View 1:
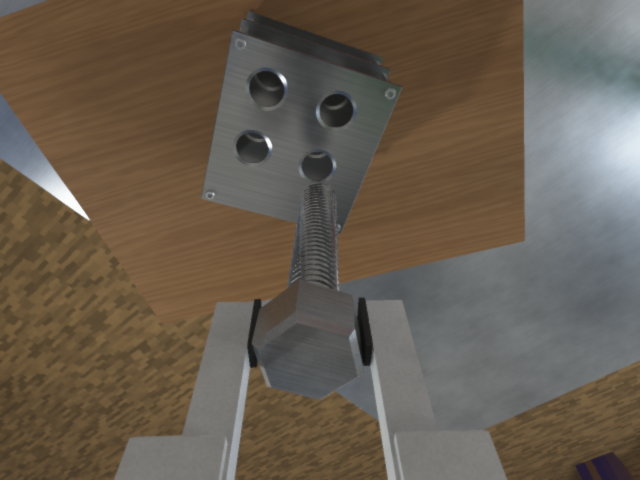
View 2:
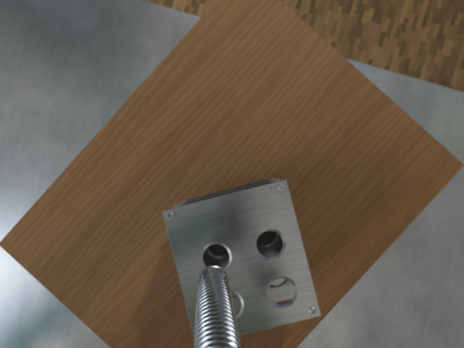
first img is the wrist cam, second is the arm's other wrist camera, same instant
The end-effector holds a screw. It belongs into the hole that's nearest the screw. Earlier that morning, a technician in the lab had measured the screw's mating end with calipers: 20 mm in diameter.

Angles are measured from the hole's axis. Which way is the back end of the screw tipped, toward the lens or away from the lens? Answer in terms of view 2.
Away from the lens

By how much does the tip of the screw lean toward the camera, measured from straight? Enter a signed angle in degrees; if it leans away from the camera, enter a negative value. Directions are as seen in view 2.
3°

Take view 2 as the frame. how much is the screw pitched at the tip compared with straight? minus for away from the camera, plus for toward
+3°

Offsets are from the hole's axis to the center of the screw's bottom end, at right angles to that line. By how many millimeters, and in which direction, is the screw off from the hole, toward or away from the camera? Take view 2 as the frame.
1.5 mm away from the camera

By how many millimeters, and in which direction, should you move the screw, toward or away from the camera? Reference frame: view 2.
1.5 mm toward the camera

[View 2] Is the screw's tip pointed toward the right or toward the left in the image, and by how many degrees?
Toward the left, 6°

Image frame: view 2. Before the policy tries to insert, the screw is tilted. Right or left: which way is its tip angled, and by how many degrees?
Left, 6 degrees

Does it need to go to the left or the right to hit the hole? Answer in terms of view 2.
left
